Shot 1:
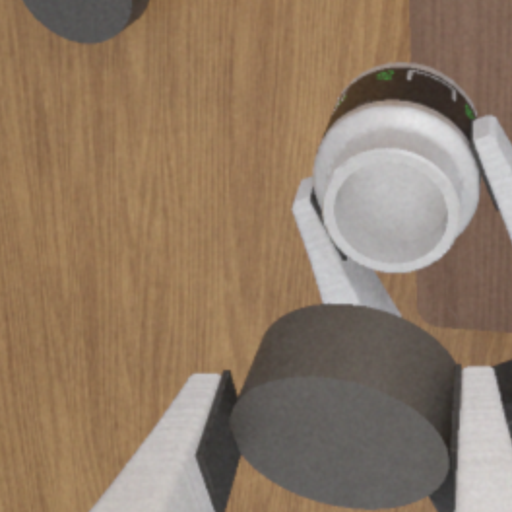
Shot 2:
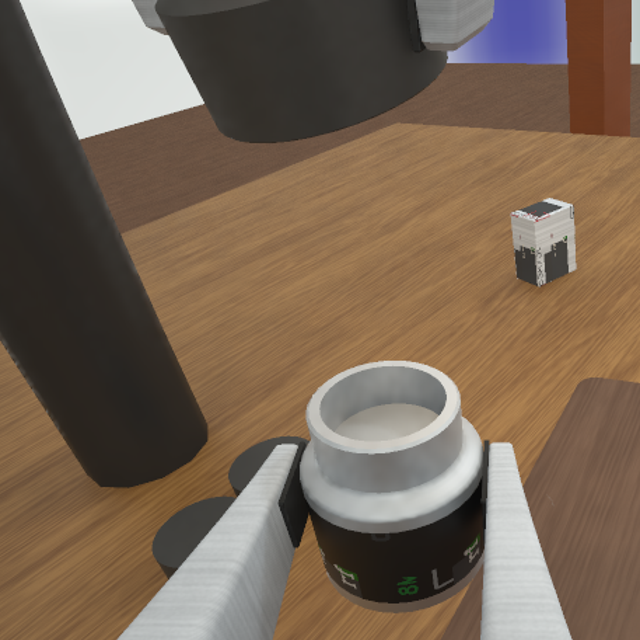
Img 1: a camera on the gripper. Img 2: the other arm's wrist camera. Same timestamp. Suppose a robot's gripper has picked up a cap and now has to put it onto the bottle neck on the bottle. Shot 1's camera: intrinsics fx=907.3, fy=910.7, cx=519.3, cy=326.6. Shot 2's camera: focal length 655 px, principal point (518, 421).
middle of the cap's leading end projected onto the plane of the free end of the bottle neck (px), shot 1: (392, 215)
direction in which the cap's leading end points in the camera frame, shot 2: [0.19, 0.66, 0.72]
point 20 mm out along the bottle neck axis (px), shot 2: (371, 323)

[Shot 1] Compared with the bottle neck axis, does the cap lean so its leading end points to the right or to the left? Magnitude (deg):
4° right

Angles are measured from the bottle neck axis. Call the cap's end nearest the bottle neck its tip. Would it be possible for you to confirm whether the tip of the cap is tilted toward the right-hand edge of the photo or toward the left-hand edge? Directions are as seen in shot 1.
It is tilted toward the right-hand edge.

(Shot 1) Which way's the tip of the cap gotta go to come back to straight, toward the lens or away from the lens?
Away

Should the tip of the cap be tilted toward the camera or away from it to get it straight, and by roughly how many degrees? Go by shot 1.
Away from the camera, 13°
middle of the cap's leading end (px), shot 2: (332, 86)
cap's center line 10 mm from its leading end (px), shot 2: (307, 18)
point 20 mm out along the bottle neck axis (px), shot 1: (383, 255)
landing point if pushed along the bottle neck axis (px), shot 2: (384, 401)
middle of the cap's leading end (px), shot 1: (361, 375)
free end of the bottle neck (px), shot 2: (383, 400)
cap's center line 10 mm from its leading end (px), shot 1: (349, 417)
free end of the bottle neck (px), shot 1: (391, 214)
